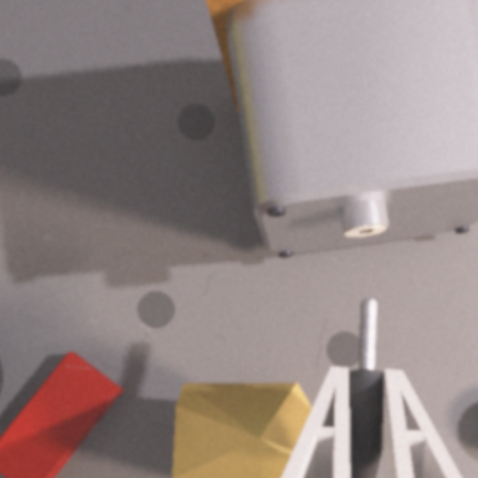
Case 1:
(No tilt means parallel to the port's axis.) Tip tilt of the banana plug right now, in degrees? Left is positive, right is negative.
-10°

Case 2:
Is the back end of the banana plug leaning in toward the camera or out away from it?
toward

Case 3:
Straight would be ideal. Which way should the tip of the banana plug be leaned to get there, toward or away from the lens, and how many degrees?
Toward the lens, 10°

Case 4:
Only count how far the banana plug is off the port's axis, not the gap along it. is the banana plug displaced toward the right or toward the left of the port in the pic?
toward the left
